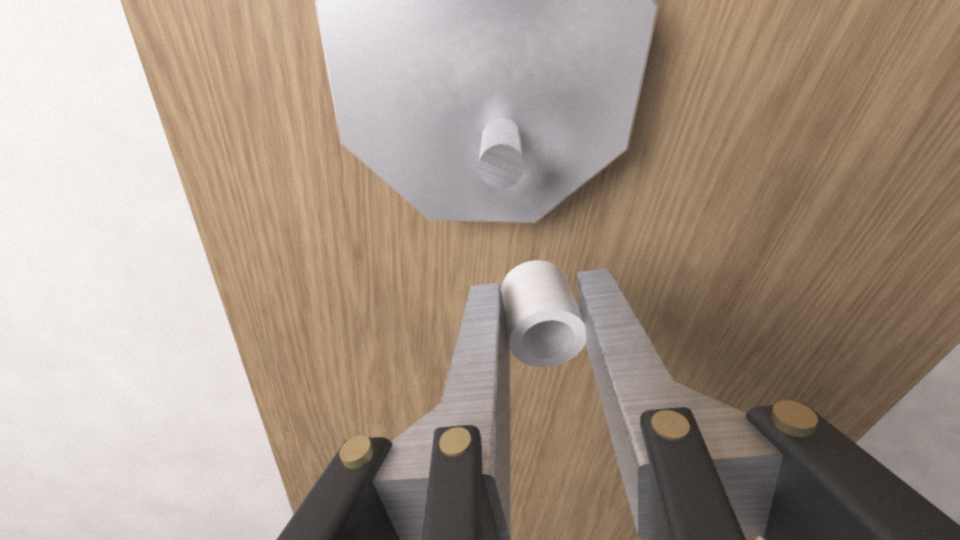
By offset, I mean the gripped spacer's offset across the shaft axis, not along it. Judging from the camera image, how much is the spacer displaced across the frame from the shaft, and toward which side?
6.2 mm toward the right

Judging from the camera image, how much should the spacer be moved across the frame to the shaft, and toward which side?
6.2 mm toward the left

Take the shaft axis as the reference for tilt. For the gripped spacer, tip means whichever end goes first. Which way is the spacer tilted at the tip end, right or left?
Left

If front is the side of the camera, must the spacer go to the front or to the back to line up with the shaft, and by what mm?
To the front, 35.1 mm.

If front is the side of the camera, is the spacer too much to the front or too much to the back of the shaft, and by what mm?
Too much to the back, 35.1 mm.
